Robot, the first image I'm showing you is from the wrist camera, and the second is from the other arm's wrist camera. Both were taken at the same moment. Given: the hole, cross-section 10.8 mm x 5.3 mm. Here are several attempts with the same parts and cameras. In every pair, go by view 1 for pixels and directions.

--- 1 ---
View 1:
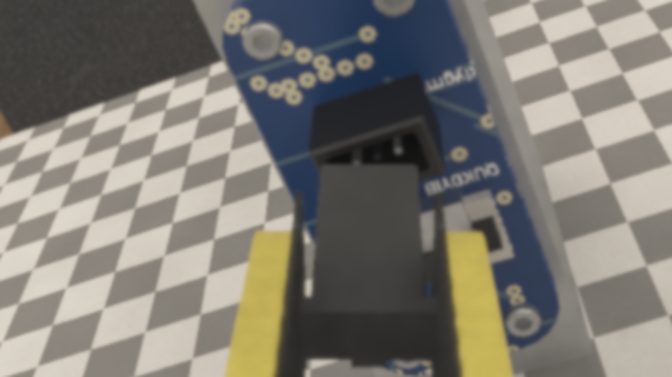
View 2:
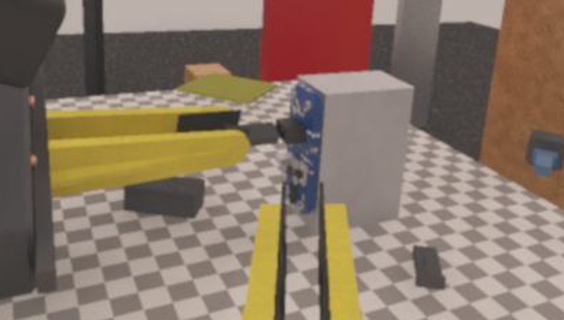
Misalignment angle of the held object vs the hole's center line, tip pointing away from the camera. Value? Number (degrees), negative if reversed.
0
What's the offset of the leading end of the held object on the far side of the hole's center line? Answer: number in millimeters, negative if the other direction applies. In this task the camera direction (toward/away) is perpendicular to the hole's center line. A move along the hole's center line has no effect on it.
1.0
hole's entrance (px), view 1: (377, 164)
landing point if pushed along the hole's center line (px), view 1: (368, 172)
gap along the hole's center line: 2.0 mm

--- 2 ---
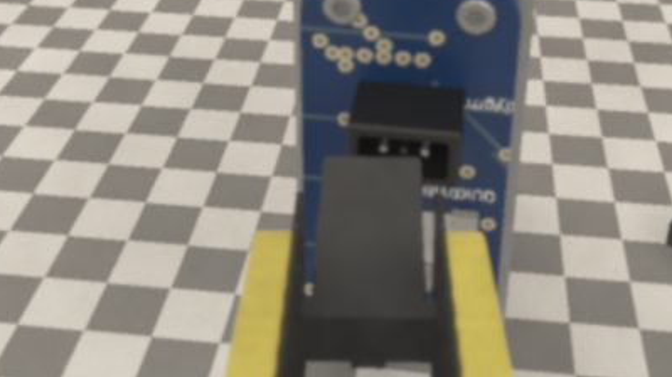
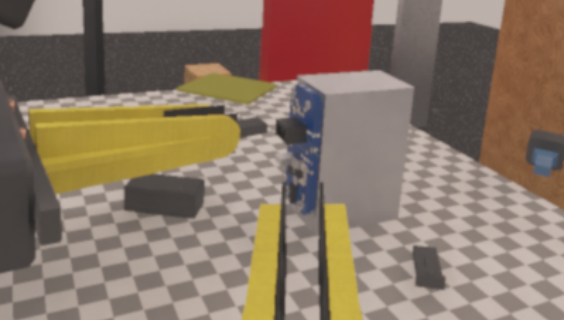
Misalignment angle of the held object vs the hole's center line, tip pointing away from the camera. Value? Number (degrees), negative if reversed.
-1
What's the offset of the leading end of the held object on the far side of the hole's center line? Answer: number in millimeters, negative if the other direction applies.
-2.9
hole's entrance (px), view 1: (402, 158)
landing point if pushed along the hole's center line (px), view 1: (380, 132)
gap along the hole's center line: 8.2 mm

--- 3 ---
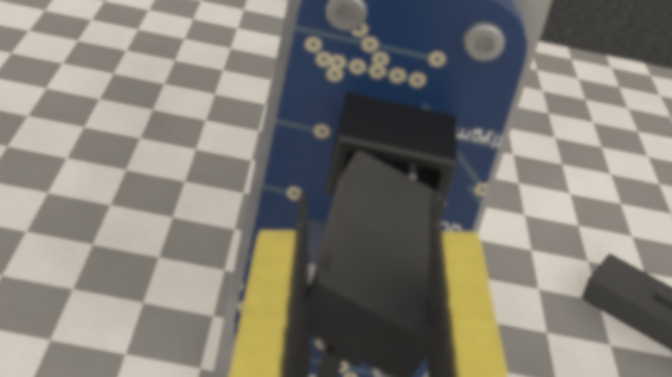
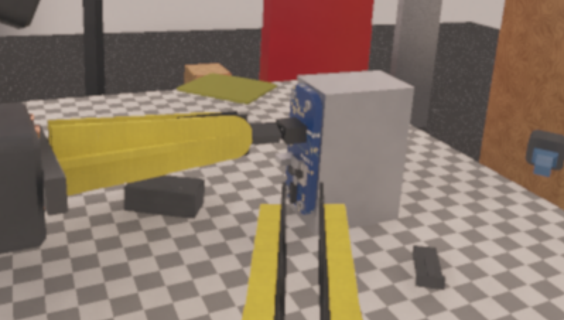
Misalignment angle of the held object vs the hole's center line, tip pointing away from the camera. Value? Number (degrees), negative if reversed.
1
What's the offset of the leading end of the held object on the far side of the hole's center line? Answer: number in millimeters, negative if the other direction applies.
0.1
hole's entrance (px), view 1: (390, 179)
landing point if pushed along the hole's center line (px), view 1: (390, 180)
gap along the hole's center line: 1.4 mm

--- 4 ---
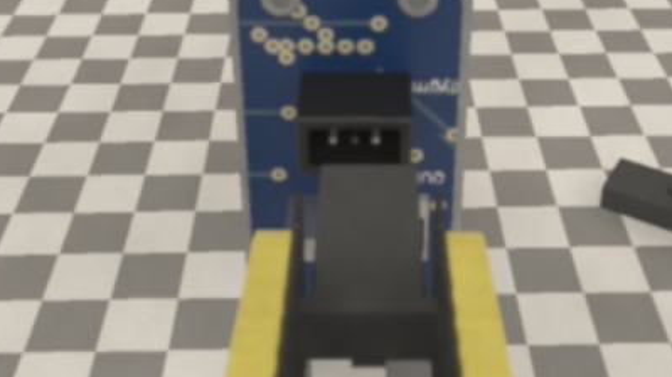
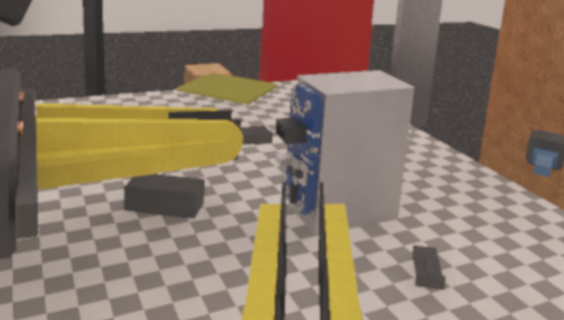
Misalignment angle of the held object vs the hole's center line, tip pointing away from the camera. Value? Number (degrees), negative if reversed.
3
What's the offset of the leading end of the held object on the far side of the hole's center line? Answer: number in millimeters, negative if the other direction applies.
-0.1
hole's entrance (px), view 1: (354, 147)
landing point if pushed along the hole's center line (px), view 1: (369, 147)
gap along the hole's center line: 6.5 mm
